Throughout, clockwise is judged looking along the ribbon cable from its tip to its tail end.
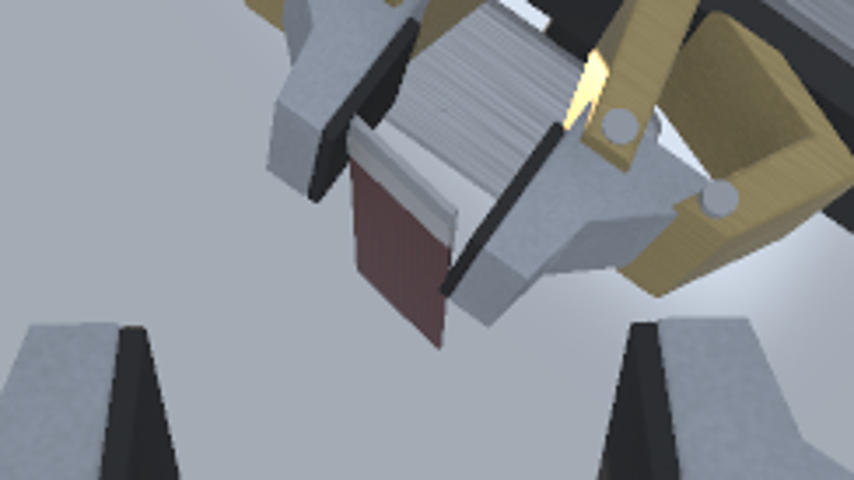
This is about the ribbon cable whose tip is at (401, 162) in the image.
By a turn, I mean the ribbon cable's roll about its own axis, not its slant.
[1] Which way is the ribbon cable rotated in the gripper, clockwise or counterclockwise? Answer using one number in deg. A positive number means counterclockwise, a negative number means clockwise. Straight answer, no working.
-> -11.5
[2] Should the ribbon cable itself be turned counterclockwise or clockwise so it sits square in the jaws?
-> counterclockwise
